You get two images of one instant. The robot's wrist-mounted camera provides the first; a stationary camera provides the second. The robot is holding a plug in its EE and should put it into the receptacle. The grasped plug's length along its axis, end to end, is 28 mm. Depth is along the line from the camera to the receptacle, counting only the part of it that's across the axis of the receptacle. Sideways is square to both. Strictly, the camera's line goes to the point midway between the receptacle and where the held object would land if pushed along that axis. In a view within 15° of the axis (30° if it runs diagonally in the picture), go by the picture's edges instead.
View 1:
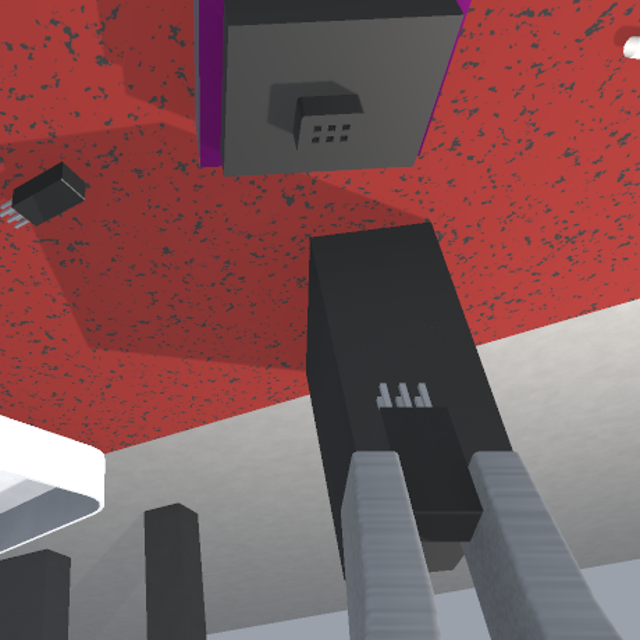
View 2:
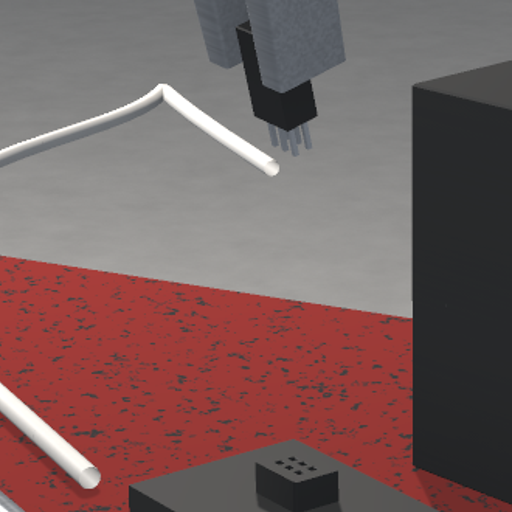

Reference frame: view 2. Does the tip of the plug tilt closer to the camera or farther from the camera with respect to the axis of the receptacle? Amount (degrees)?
13° farther

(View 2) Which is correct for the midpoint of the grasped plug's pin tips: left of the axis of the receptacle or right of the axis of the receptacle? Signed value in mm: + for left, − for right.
-0.1

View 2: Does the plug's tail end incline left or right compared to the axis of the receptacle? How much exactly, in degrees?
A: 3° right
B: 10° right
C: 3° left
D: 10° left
D

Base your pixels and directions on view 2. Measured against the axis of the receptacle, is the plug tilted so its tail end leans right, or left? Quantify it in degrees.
10° left

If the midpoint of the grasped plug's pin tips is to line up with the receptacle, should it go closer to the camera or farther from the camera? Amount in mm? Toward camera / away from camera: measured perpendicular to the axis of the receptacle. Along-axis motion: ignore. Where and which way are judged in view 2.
0.1 mm closer
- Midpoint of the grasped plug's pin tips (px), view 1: x=400, y=391
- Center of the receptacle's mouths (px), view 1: x=330, y=134
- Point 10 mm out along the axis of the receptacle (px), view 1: x=338, y=162
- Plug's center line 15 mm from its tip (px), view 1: x=419, y=457
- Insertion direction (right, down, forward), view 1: [-0.07, -0.81, 0.58]
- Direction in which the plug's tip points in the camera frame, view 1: [0.01, -0.64, 0.77]
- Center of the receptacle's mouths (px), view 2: x=296, y=465
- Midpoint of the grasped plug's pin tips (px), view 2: x=292, y=146
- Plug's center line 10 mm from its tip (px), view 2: x=283, y=104
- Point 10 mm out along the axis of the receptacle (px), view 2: x=295, y=421
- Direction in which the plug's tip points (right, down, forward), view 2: [0.20, 0.87, 0.45]
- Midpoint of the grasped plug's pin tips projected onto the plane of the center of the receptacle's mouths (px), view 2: x=296, y=465
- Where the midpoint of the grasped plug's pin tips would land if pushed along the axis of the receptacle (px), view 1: x=330, y=134
